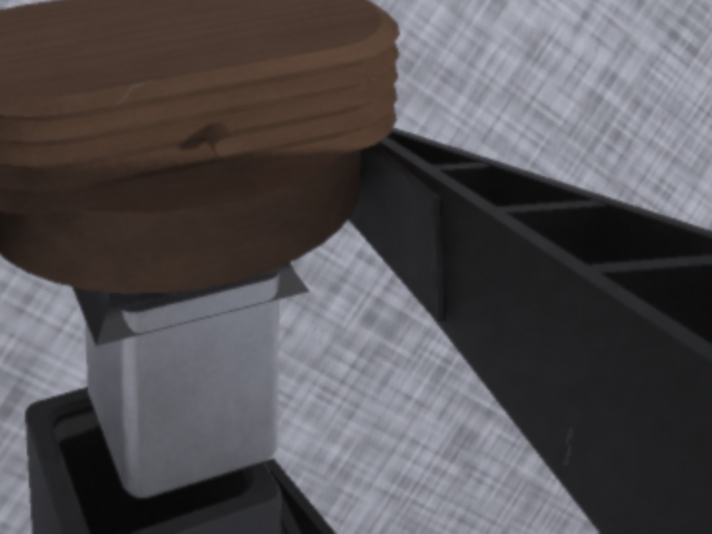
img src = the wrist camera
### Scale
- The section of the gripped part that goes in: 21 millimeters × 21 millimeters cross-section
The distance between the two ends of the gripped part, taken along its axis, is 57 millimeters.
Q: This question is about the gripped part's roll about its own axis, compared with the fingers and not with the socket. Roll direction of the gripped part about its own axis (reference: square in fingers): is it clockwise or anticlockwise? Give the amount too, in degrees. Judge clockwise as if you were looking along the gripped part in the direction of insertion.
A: Anticlockwise, 12 degrees
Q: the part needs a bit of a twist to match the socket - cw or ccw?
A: ccw
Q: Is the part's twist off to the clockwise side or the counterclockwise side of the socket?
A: clockwise
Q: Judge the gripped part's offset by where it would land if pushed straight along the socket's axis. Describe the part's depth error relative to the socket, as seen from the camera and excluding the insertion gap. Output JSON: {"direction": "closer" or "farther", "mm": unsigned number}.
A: {"direction": "farther", "mm": 1.7}
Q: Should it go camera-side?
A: Yes.
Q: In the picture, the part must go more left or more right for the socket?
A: More left
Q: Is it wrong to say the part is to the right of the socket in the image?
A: No
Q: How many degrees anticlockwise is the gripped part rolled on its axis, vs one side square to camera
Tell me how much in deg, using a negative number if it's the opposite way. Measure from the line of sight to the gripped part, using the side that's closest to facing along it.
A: 19
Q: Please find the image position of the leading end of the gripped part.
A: (179, 420)
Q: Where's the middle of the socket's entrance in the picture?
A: (146, 447)
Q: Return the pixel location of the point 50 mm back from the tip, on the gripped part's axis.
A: (173, 81)
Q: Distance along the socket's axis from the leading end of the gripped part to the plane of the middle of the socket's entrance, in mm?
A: 2.5 mm
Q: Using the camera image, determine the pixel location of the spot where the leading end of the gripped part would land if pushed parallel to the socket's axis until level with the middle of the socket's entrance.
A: (179, 436)
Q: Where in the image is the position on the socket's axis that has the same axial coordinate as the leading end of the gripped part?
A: (145, 431)
